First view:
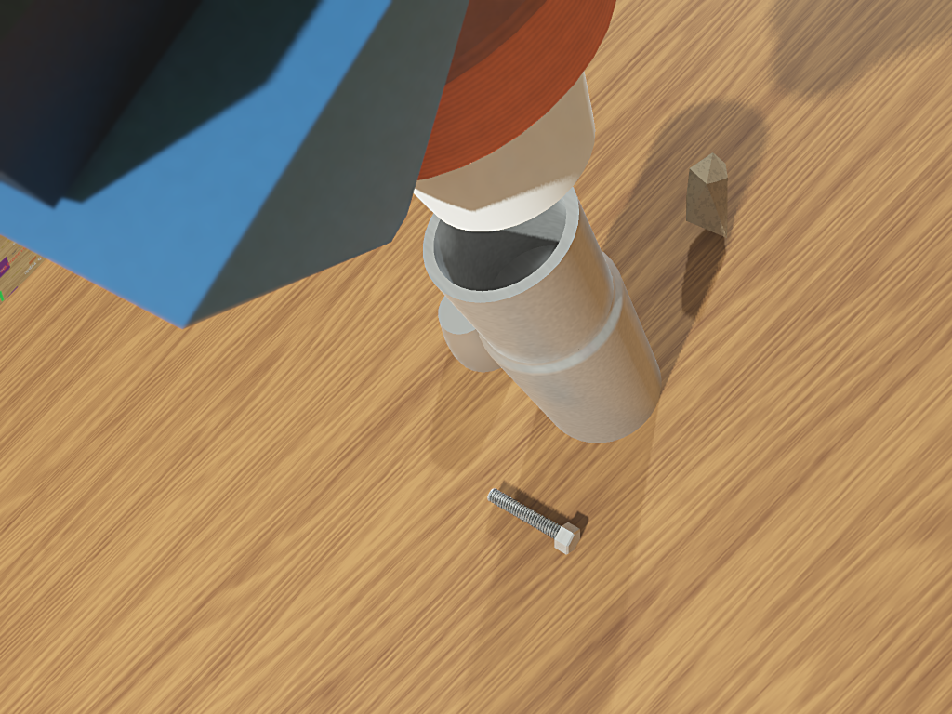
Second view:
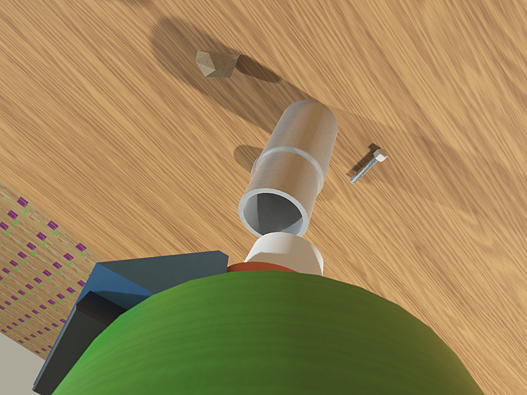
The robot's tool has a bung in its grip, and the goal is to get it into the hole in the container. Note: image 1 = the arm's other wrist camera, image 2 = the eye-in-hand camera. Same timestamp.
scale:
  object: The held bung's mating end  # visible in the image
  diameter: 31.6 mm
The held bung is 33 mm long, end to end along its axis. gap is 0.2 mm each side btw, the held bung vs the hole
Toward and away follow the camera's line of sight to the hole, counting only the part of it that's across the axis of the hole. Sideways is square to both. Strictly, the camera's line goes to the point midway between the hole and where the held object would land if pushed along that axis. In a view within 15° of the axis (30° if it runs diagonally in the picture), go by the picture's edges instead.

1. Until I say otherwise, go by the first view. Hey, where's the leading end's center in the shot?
[504, 153]
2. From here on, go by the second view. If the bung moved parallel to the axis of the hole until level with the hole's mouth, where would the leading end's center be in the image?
[306, 197]
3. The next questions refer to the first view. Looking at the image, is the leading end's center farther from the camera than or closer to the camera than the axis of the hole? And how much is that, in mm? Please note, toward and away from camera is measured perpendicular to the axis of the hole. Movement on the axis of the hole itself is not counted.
22.2 mm closer
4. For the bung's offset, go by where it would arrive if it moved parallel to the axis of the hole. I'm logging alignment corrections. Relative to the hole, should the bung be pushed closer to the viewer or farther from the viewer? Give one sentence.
It should be pushed farther from the viewer.
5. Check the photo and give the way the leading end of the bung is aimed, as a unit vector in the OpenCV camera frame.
[0.40, 0.40, 0.83]
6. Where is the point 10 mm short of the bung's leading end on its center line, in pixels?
[479, 106]
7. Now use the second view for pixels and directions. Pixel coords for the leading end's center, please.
[287, 258]
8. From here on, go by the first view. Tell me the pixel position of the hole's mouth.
[497, 228]
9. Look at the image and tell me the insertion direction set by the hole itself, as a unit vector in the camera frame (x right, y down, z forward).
[0.40, 0.40, 0.83]
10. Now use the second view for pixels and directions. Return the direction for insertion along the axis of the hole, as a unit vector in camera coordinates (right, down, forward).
[0.28, -0.62, 0.73]
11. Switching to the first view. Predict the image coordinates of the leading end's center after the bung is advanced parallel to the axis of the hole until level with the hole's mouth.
[572, 277]
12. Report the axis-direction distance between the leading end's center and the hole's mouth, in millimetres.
38.4
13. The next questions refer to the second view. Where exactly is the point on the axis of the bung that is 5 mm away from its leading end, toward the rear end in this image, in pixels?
[284, 267]
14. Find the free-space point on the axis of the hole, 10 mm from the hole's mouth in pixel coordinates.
[267, 230]
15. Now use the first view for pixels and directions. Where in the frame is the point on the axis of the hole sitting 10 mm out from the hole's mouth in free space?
[479, 201]
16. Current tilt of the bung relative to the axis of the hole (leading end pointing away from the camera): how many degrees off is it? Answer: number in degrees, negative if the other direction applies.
0
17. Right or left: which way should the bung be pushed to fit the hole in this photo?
It should be pushed to the left.
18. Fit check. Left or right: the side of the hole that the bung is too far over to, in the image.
Right
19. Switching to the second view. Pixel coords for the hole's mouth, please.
[272, 217]
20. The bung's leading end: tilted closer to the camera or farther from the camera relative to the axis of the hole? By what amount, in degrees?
0°
